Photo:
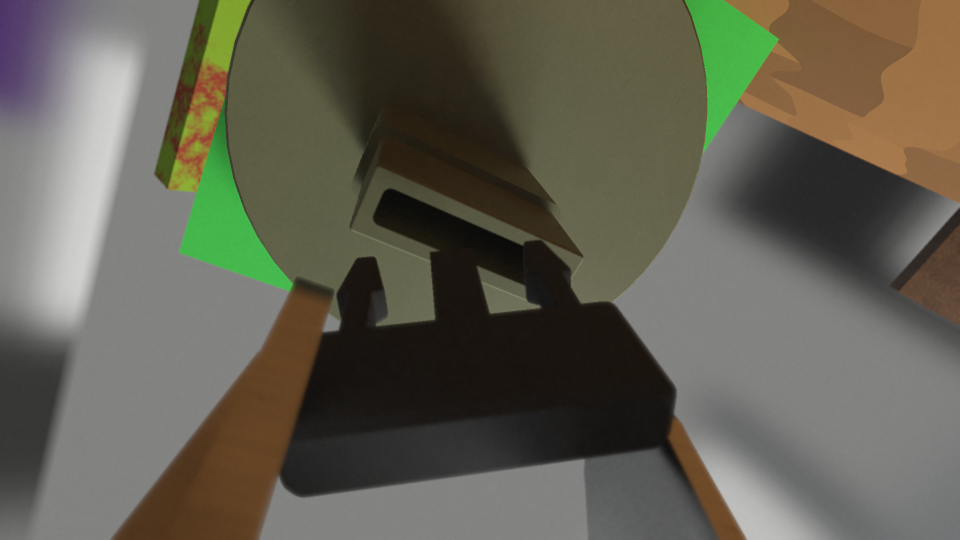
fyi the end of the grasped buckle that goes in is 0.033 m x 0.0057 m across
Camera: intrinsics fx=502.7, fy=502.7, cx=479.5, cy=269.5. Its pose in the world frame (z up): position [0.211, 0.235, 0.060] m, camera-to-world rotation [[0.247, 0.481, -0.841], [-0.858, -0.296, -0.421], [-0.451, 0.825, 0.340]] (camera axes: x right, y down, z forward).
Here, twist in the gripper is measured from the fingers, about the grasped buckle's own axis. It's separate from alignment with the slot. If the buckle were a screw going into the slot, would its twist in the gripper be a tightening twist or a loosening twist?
It would be a loosening twist of 30 degrees.
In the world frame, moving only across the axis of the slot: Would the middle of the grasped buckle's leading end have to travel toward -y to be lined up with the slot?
Yes
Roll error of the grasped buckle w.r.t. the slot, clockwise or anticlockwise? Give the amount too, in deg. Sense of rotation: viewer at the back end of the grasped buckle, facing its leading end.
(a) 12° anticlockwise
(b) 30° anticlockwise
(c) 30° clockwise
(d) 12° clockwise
b
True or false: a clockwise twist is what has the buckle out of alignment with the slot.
False
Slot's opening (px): (472, 244)
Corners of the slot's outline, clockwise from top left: (386, 185), (565, 264), (546, 294), (370, 222)
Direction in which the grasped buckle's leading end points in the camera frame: [-0.12, -0.43, 0.89]
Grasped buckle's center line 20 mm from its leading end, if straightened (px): (463, 333)
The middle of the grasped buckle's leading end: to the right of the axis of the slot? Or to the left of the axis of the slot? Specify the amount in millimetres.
4.0 mm left
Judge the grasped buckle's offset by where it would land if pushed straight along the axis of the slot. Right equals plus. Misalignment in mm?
-4.0 mm
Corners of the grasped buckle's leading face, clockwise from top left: (354, 258), (543, 239), (543, 271), (360, 290)
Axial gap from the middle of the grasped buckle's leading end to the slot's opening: 6.5 mm
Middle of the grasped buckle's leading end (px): (452, 264)
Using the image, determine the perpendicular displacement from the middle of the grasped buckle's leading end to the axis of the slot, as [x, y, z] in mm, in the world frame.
[0.5, -3.2, -2.4]
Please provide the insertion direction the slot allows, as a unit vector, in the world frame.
[-0.99, -0.14, 0.00]
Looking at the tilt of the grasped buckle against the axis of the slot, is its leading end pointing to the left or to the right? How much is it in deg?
0°
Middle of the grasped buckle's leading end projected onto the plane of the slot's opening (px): (449, 248)
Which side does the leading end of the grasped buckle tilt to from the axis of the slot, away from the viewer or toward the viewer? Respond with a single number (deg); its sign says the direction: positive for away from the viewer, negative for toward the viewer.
0
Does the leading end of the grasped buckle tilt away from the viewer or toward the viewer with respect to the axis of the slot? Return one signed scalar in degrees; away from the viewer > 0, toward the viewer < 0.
0
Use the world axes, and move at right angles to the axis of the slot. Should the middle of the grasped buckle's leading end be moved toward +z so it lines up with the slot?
No
